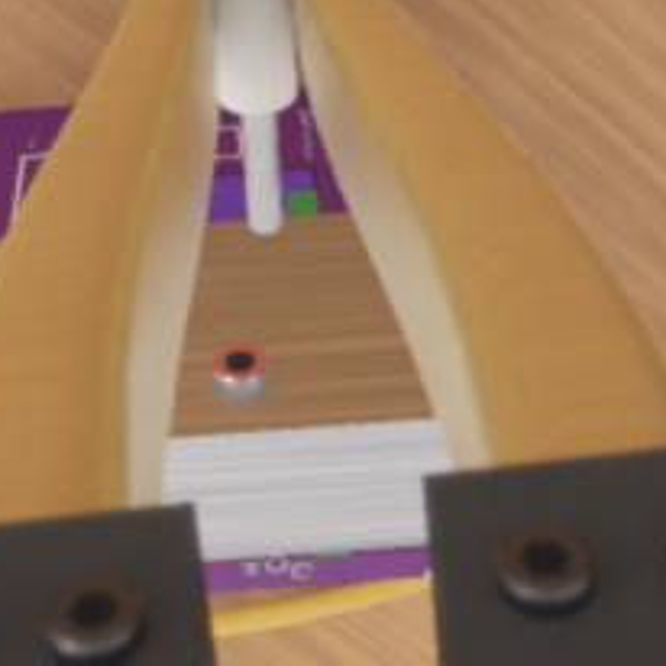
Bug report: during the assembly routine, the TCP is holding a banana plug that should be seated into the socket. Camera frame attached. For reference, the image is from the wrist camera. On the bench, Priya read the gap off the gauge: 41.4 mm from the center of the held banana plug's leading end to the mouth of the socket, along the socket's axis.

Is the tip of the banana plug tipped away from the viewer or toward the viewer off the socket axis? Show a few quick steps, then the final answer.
If it were straight, the banana plug would be seen about 50° from end-on
It's seen about 55° from end-on
Its tail end leans 55 - 50 = 5° away from the viewer, so its tip points toward the viewer
Final answer: toward
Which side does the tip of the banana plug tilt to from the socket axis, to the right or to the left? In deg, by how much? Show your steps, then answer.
Tip at [266, 226]
20 mm back along its center line: [256, 78]
If it were straight, that would be at [252, 87]
The difference has a component of 4.9 px to the right
At about 8.9 px/mm, that's 4.9 / 8.9 = 0.6 mm
Its tail end leans asin(0.6 / 20) = 2° that way, so its tip points to the left
Final answer: 2 degrees left
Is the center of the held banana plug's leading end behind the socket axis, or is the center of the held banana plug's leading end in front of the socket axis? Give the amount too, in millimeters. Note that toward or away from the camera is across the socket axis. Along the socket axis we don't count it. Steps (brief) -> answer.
Tip at [266, 226], socket at [240, 361]
Gap along the axis ≈ 41.4 mm
Pushed straight in, it lands at [290, 475]
Its miss has a component of 119.0 px toward the viewer
Scale that way ≈ 5.59 px/mm
Offset = 119.0 / 5.59 = 21.3 mm
Final answer: 21.3 mm in front
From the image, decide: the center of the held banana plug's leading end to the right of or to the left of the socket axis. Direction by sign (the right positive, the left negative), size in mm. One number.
5.1
